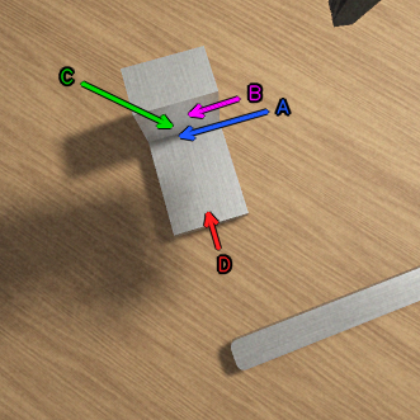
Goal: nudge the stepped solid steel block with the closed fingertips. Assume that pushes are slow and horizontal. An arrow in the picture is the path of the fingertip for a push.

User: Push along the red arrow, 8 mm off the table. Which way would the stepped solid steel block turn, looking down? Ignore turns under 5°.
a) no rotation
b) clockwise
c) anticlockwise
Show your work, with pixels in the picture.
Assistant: The push goes from (218, 247) to (208, 214).
In the picture, it goes mostly up.
The center of mass is at (182, 125). Projected to the push's height, it's at (184, 133).
The push's line passes through the center of mass.
Pushing up, through the center of mass, slides it with almost no turn.
Answer: a
